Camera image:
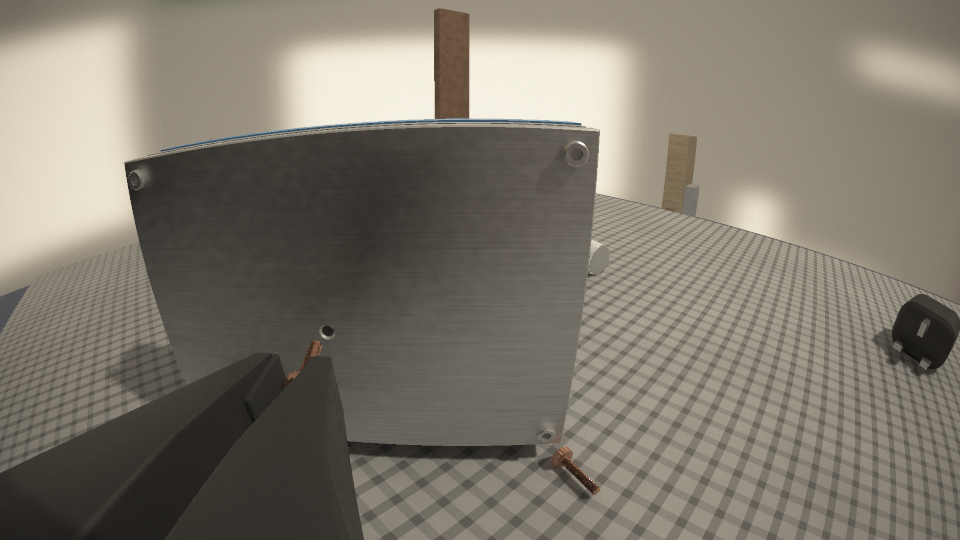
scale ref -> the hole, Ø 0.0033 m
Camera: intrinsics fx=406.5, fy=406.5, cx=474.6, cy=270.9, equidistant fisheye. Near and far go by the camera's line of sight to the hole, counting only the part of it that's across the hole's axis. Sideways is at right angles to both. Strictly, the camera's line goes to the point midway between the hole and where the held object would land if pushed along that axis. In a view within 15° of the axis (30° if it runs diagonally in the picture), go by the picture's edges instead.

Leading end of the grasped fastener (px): (316,345)
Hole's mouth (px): (327,332)
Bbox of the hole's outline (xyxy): [321, 326, 333, 337]
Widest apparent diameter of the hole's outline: 13 px
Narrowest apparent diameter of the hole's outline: 10 px
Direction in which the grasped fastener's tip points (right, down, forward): [-0.13, -0.36, 0.92]
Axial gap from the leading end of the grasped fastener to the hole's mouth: 8.0 mm
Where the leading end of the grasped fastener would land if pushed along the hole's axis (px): (326,328)

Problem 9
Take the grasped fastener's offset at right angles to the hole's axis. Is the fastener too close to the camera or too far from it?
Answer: Too close

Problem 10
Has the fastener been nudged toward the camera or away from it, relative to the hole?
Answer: Toward it

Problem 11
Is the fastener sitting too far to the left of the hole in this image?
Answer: Yes

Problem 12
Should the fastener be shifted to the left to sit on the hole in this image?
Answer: No
